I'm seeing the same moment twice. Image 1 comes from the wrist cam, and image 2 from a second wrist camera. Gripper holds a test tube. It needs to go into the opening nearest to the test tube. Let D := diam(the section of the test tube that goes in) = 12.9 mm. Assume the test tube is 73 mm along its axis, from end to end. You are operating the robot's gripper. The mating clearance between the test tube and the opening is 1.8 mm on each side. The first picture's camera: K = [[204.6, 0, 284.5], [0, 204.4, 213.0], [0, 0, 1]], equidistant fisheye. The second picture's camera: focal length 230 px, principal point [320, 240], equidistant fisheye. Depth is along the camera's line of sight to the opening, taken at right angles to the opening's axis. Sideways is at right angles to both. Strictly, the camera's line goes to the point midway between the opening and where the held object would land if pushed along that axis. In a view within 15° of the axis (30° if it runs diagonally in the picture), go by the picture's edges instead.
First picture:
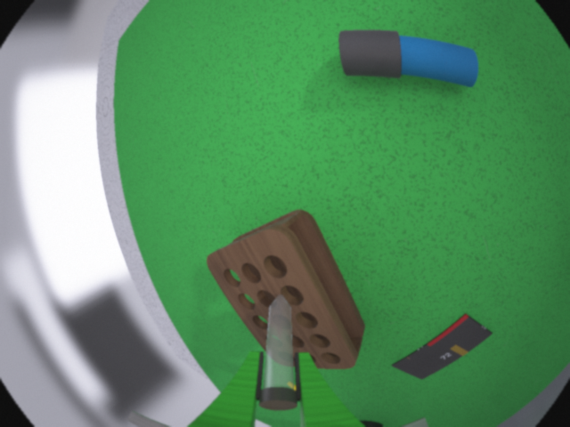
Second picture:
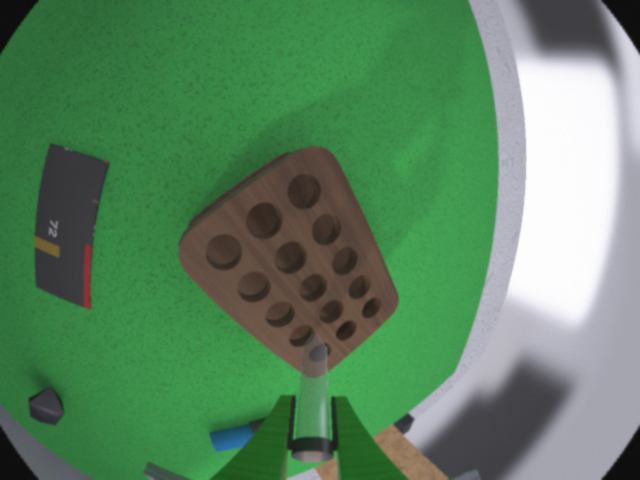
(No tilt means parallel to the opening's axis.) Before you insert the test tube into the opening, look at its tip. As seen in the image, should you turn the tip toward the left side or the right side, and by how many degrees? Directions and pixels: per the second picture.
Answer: The left side, 25 degrees
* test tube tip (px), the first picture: [280, 296]
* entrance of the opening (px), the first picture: [291, 295]
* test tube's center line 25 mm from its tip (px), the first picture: [279, 325]
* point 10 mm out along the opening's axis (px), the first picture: [284, 305]
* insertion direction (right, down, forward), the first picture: [0.45, -0.29, 0.84]
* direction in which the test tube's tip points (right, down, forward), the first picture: [0.00, -0.31, 0.95]
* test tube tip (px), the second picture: [314, 335]
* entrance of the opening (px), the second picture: [302, 336]
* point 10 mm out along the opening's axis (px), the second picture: [309, 346]
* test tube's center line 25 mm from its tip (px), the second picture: [314, 367]
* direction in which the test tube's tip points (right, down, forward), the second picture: [0.00, -0.31, 0.95]
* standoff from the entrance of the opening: 3 mm
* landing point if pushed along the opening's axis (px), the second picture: [312, 332]
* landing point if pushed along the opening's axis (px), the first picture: [282, 293]
